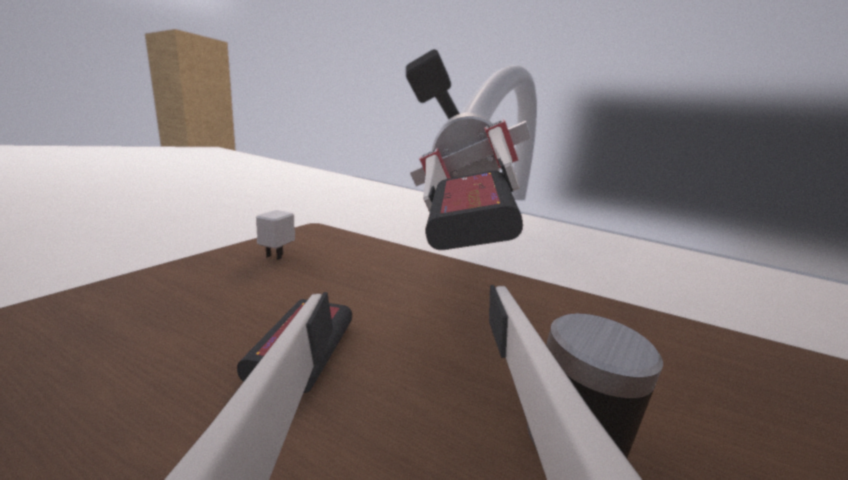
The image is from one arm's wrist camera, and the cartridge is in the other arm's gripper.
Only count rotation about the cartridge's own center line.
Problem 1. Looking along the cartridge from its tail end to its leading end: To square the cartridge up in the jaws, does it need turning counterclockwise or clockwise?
Clockwise
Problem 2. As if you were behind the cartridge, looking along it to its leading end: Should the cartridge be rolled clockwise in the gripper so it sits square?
Yes
